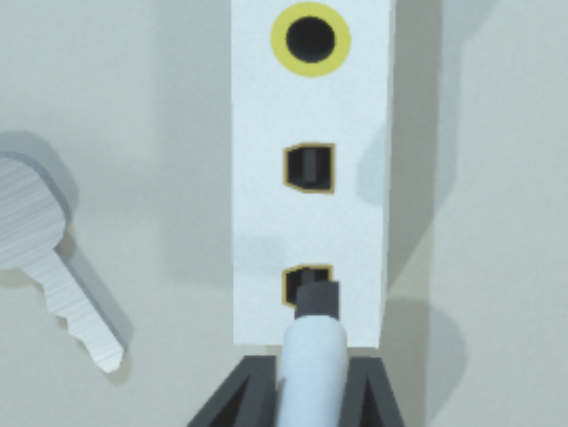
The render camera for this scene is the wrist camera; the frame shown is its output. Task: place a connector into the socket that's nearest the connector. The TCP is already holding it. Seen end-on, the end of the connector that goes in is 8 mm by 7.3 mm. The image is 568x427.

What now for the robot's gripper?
Tilt the connector's tail end 6 degrees left and 4 degrees towards the camera, pivoting on its tip. Shift the connector 3 mm left and 5 mm away from the camera. Then slide it straight in.
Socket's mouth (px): (307, 288)
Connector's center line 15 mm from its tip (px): (314, 358)
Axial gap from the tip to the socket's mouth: 11 mm
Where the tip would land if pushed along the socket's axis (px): (327, 266)
